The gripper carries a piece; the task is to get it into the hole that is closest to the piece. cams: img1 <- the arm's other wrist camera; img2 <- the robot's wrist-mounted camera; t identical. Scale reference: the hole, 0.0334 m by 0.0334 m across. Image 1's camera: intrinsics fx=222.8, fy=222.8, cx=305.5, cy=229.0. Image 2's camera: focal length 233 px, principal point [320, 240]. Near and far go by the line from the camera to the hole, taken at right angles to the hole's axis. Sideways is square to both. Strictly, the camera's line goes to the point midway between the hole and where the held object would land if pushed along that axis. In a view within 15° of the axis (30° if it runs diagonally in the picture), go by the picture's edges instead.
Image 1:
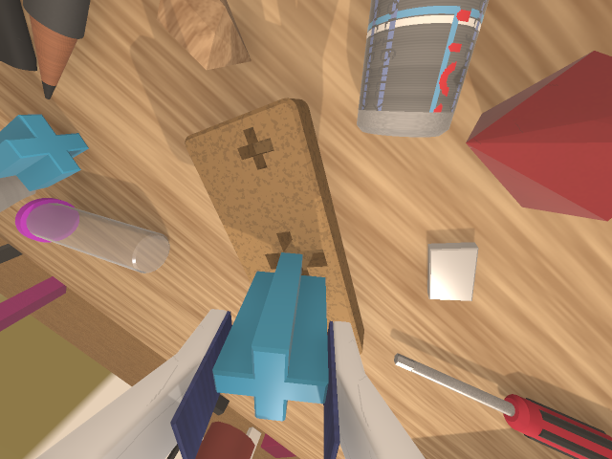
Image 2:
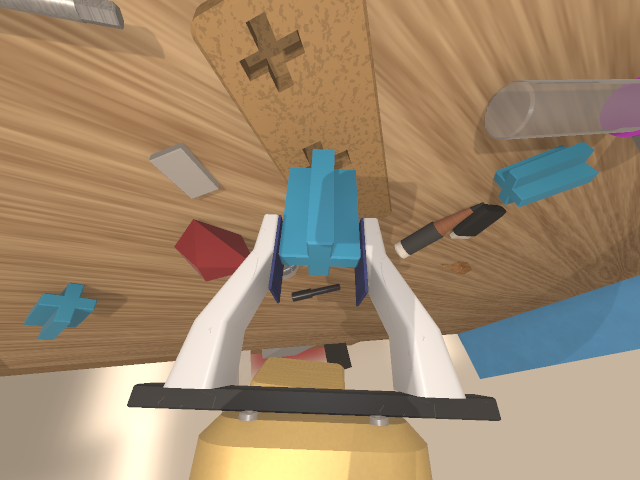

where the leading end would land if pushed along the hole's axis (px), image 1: [297, 268]
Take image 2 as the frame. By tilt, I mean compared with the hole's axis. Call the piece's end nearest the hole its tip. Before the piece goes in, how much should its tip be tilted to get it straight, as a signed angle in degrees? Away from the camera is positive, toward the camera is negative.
+2°
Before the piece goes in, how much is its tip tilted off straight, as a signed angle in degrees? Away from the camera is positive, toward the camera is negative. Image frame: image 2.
-2°
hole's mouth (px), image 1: [295, 260]
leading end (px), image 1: [290, 281]
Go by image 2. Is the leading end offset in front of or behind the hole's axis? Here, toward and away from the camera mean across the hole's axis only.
in front
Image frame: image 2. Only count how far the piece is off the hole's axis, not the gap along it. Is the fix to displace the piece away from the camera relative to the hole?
Yes
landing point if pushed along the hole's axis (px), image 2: [318, 161]
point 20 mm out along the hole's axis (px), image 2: [329, 193]
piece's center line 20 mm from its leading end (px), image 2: [321, 205]
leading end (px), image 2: [322, 174]
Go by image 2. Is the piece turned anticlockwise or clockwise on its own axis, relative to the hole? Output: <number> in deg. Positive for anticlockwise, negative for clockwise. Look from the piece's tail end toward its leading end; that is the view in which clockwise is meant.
-20
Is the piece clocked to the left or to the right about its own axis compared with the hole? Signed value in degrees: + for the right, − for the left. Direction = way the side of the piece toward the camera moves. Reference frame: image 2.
20
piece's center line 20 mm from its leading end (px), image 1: [284, 311]
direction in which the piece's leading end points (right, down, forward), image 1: [0.06, -0.41, 0.91]
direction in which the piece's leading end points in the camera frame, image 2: [0.03, -0.88, 0.48]
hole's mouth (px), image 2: [321, 168]
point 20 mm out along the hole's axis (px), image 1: [280, 285]
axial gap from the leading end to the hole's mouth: 10.7 mm
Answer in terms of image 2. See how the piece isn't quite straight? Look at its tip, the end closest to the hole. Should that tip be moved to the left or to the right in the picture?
Left
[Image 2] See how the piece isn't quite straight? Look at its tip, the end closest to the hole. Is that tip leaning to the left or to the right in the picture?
Right
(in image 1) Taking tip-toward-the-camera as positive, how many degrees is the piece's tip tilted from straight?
-10 degrees
